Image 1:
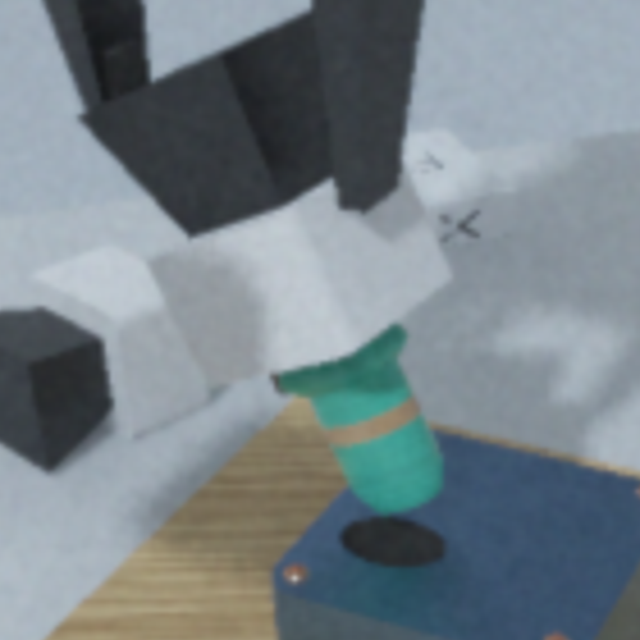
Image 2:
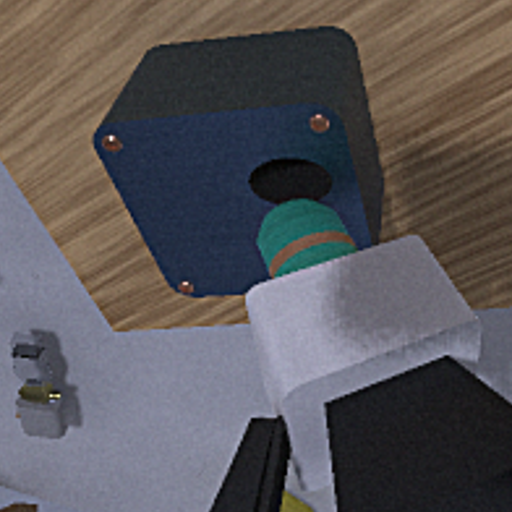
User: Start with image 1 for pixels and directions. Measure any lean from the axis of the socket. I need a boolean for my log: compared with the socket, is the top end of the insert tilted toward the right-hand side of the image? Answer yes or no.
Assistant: no
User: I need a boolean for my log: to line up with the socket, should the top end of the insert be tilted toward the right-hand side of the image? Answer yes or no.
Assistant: yes
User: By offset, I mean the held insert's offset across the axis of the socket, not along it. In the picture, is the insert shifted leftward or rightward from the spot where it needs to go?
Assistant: It's shifted rightward.
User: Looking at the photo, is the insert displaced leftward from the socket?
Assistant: No
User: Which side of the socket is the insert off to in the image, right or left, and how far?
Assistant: Right, 3.1 mm
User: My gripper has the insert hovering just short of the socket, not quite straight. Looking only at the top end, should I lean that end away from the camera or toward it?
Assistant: Toward the camera.
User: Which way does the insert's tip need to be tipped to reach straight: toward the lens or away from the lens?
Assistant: Away from the lens, by 14.9°.
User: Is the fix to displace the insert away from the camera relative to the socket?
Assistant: No
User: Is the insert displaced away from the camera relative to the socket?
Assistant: Yes
